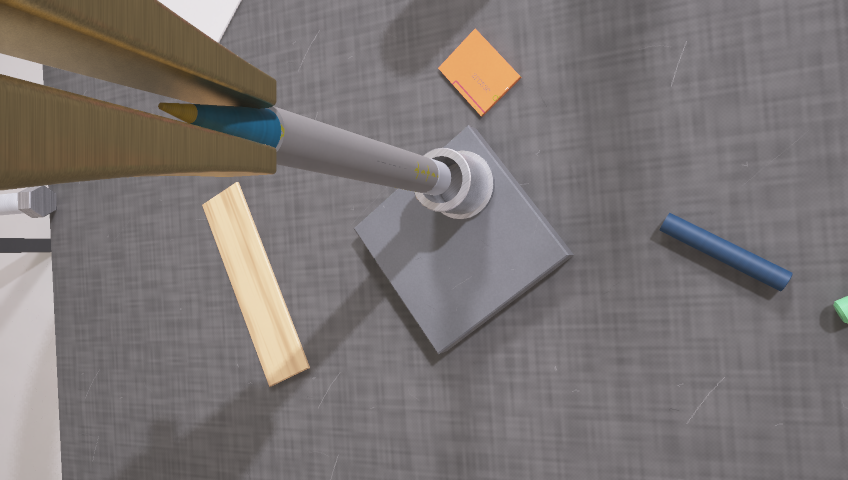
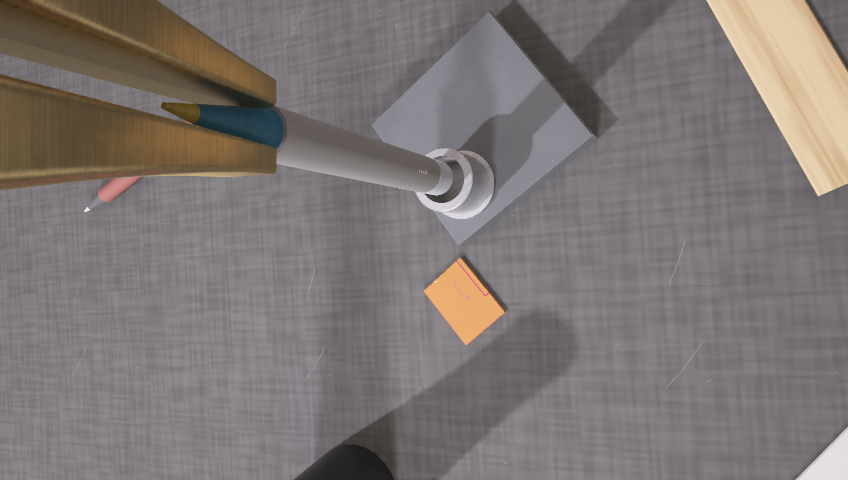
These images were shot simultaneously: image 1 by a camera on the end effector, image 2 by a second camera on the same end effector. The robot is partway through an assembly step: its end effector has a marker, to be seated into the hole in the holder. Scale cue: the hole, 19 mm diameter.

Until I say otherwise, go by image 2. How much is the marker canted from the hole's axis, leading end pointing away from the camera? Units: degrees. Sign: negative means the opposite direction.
-0.4
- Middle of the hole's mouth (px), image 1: (440, 179)
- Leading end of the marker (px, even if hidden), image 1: (436, 178)
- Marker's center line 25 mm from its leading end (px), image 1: (409, 171)
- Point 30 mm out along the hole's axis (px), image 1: (407, 171)
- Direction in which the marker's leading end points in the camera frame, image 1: [0.41, 0.00, 0.91]
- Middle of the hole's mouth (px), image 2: (442, 179)
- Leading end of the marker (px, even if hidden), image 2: (437, 178)
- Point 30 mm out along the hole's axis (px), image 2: (410, 171)
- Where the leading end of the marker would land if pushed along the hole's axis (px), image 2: (441, 179)
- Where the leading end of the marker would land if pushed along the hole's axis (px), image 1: (440, 179)

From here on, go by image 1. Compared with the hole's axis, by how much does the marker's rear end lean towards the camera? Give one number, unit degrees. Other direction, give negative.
+0.4
